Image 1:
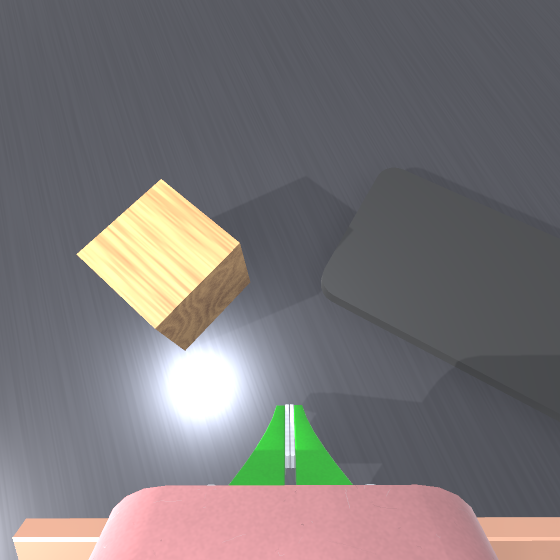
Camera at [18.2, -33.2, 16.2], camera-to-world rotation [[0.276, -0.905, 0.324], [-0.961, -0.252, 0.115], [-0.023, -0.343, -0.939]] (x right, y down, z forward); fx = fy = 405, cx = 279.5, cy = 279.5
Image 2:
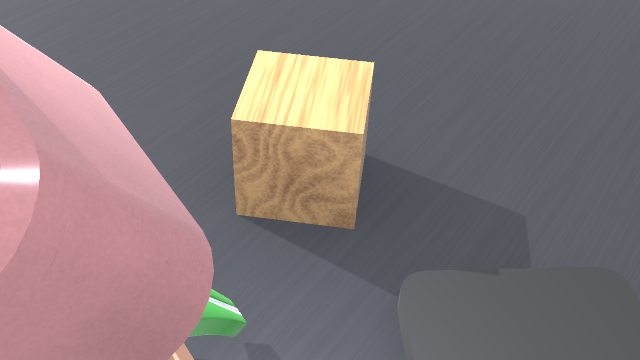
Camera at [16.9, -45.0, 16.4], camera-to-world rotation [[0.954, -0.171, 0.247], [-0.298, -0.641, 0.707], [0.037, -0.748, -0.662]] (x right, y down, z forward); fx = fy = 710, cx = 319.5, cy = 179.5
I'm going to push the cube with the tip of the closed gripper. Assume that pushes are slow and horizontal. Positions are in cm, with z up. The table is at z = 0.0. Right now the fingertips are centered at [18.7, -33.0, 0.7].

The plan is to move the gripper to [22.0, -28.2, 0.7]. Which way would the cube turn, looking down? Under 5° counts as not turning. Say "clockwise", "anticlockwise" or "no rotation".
no rotation

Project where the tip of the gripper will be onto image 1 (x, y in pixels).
[195, 294]

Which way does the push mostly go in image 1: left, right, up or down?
up
